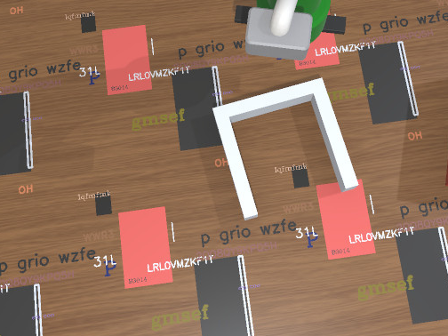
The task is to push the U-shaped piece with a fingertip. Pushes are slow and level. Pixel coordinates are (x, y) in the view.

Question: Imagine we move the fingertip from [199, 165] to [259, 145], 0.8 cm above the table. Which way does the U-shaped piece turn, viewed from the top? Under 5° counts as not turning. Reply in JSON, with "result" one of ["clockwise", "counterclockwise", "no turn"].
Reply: {"result": "no turn"}
